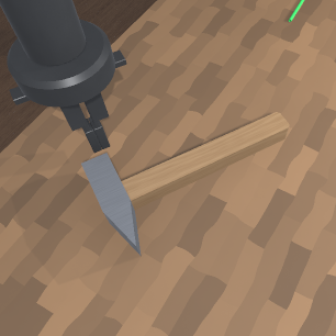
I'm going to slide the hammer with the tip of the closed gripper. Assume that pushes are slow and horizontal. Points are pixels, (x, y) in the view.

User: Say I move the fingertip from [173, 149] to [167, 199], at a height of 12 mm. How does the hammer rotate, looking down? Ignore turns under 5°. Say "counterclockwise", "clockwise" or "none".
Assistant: clockwise
